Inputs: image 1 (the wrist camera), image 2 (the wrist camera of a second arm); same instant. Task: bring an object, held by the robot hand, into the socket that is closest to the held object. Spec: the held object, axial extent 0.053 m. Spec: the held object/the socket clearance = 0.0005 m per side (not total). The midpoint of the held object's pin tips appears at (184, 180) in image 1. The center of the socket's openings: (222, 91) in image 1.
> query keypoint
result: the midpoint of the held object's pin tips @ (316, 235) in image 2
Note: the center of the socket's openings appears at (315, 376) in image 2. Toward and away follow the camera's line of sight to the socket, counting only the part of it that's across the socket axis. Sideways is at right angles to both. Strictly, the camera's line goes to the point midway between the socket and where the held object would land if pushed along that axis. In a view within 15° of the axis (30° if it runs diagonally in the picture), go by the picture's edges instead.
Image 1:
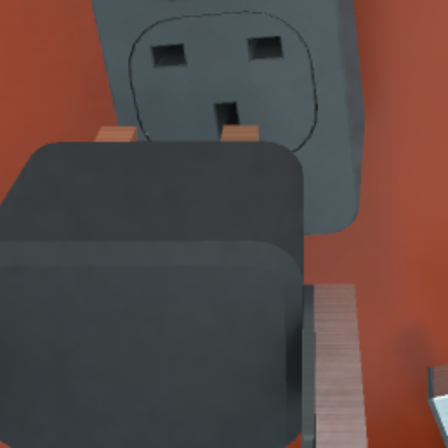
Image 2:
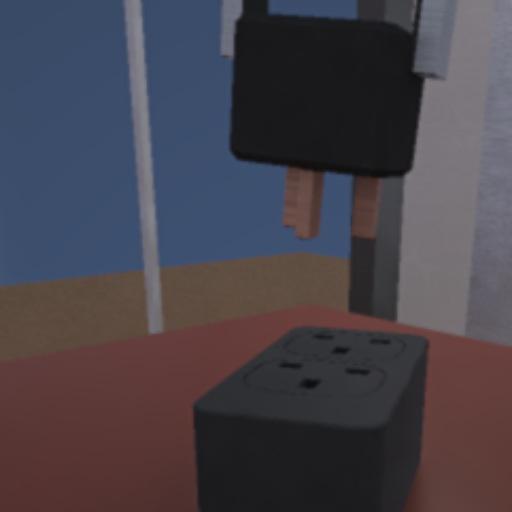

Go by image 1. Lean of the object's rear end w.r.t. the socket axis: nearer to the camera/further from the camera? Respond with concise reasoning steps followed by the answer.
If it were straight, the object would be seen about 31° from end-on
It's seen about 29° from end-on
Its rear end leans 31 - 29 = 2° nearer to the camera, so its tip points further from the camera
So: Nearer
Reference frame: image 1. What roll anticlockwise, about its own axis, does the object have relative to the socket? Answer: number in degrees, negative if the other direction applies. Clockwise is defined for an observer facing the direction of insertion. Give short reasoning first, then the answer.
Across its tip, its midline runs from (108, 181) to (260, 180)
Matched to the socket, that would run from (109, 188) to (259, 173)
So it's rolled about 6° clockwise
So: -6
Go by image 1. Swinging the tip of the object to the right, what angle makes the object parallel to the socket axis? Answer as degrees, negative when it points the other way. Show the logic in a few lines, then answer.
Tip at (184, 180)
50 mm back along its center line: (139, 352)
If it were straight, that would be at (108, 353)
The difference has a component of 27.0 px to the right
At about 7.34 px/mm, that's 27.0 / 7.34 = 3.7 mm
Its rear end leans asin(3.7 / 50) = 4° that way, so its tip points to the left
So: +4
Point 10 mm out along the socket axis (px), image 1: (215, 109)
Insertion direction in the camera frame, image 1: [0.09, -0.41, 0.91]
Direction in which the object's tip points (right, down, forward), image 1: [0.01, -0.40, 0.92]
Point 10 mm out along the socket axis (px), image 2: (316, 345)
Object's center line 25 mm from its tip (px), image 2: (325, 141)
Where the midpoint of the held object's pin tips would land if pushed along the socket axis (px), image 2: (314, 376)
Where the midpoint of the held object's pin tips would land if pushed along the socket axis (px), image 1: (222, 92)
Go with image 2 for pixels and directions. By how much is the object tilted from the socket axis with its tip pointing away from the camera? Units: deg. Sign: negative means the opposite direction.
+1
